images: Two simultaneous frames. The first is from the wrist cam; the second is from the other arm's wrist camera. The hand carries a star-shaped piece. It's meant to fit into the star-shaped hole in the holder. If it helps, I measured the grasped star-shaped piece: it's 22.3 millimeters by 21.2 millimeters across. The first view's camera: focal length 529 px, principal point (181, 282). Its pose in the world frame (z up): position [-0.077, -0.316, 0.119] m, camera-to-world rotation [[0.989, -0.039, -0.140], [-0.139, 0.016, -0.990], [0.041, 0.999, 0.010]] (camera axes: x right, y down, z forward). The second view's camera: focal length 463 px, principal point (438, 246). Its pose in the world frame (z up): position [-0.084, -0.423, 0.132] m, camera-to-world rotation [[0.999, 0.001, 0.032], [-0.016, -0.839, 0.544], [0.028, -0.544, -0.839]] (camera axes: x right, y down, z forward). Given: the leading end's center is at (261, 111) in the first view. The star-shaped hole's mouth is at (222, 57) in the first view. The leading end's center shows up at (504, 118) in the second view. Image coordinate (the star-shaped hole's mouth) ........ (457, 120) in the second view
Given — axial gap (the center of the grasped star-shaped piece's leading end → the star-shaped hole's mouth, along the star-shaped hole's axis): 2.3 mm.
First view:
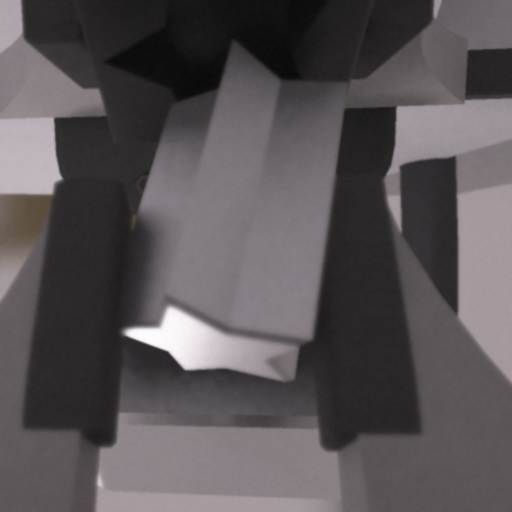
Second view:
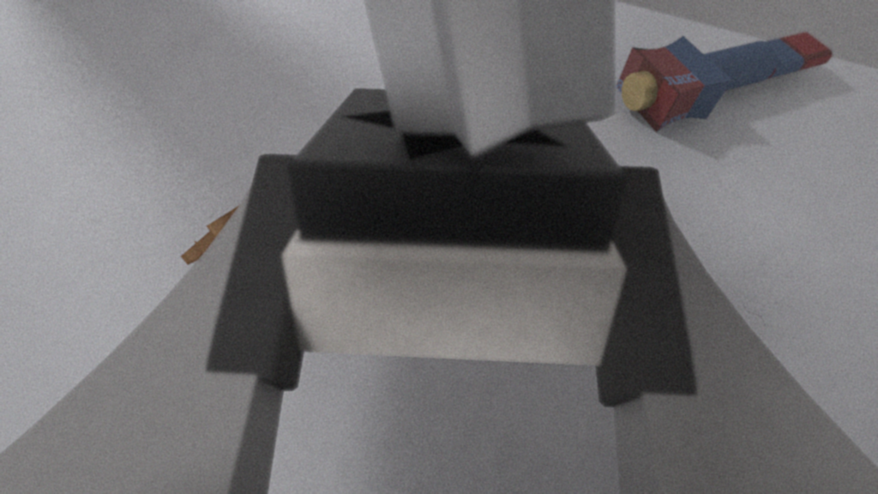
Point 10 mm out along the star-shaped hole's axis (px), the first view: (223, 123)
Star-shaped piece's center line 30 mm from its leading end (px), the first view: (213, 328)
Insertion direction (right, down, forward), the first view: [0.02, -0.91, 0.42]
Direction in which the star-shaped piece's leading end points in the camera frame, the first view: [0.23, -0.89, 0.40]
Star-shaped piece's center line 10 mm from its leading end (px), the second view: (491, 15)
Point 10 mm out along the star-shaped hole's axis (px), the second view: (461, 29)
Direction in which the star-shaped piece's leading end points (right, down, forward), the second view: [0.19, 0.84, 0.50]
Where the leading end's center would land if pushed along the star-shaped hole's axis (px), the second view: (502, 139)
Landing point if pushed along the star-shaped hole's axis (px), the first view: (260, 98)

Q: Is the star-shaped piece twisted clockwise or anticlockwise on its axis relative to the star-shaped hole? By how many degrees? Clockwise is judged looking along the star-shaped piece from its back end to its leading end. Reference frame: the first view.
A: Anticlockwise, 1 degree

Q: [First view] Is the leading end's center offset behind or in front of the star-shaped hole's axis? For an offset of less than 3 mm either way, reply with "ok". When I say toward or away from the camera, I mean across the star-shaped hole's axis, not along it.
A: Behind

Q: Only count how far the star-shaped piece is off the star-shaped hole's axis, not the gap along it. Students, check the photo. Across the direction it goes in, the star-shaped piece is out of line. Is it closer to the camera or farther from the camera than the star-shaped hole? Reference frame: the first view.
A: Farther

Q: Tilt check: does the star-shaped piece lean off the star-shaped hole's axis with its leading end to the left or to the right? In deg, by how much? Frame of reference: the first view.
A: Right, 12 degrees

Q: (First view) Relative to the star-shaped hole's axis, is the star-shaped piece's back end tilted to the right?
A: No

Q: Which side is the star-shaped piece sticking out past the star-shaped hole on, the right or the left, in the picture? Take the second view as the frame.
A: right

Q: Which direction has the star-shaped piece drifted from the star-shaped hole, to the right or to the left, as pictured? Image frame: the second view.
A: It has drifted to the right.
